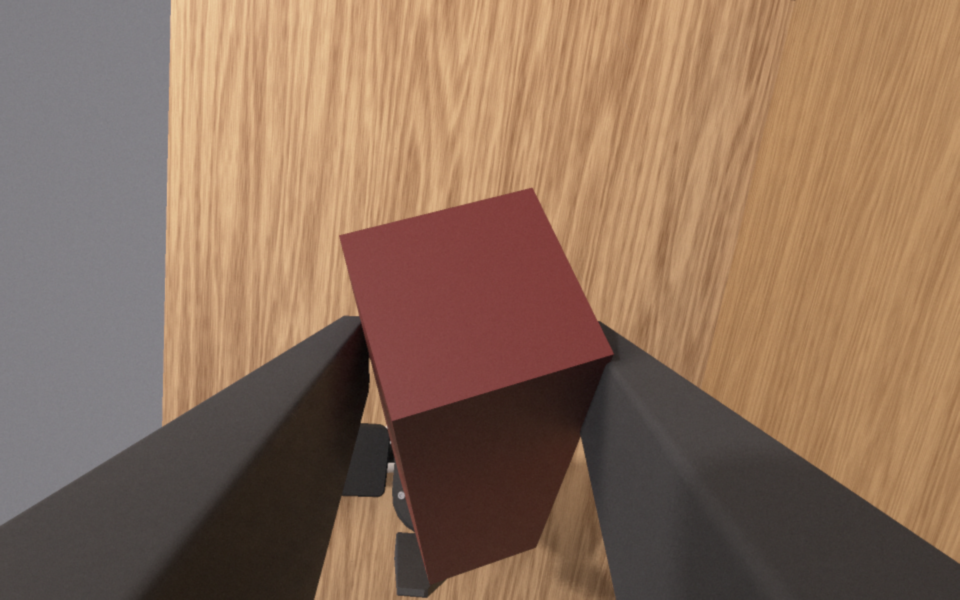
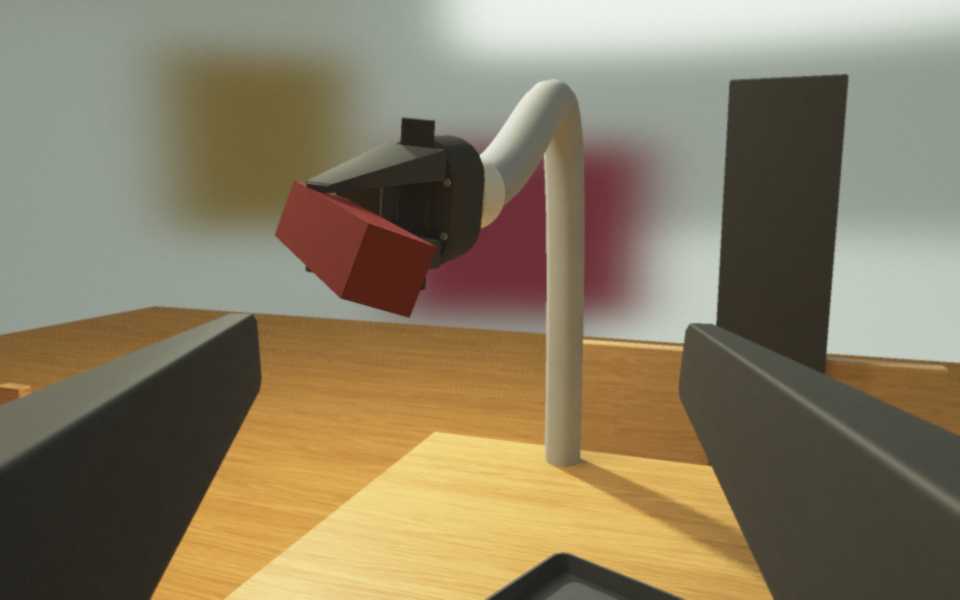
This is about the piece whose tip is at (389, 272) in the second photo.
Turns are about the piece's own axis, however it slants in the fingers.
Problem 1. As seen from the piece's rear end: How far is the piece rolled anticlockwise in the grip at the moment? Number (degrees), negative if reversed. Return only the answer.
19
